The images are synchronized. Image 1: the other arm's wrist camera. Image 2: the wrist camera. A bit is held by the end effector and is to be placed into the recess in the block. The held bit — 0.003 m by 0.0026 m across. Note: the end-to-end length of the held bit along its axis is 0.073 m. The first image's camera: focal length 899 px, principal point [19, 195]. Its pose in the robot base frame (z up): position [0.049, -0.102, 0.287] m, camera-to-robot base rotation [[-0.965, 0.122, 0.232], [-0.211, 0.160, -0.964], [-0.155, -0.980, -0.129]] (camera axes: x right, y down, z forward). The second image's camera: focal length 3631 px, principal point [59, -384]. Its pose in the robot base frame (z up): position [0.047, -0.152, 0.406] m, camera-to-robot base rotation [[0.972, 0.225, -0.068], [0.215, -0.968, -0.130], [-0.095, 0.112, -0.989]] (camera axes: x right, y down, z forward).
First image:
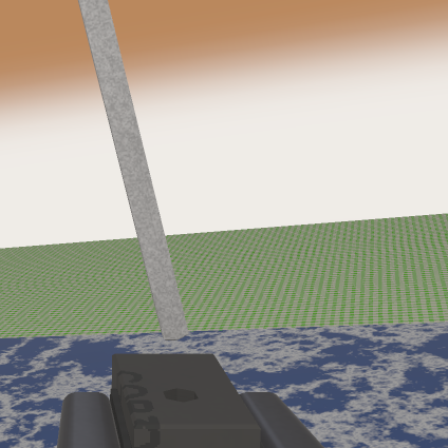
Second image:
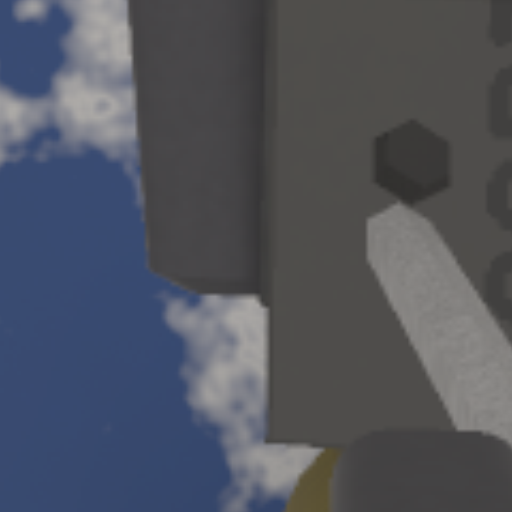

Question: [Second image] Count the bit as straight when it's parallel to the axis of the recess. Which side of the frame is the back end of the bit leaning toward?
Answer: Right
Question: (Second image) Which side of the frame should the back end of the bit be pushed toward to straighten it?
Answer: Left
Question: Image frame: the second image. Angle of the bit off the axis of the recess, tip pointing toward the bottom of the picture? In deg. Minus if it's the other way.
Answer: 4
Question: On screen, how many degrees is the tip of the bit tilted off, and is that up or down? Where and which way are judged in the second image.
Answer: 4°, down
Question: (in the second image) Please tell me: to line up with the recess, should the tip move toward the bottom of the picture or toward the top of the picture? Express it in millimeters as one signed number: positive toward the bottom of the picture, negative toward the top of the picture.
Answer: -1.9
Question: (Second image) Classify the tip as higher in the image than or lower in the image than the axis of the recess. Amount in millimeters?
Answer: Lower, 1.9 mm
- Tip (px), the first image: [175, 335]
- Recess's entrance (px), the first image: [180, 395]
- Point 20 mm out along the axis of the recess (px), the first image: [186, 205]
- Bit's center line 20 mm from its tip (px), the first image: [130, 153]
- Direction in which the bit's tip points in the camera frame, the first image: [0.26, 0.94, 0.22]
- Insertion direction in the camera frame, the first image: [0.00, 0.99, 0.16]
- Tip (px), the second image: [397, 238]
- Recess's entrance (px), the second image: [411, 162]
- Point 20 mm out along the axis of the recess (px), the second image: [330, 278]
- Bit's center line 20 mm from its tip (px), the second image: [457, 340]
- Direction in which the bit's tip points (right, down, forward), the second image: [-0.02, -0.01, 1.00]
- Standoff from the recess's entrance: 5.8 mm
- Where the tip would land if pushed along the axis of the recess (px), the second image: [418, 205]
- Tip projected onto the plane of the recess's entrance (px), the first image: [173, 388]
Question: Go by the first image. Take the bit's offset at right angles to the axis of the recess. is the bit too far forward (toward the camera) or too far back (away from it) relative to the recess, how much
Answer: too far back, 1.8 mm
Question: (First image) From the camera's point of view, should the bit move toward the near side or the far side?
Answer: Toward the near side.
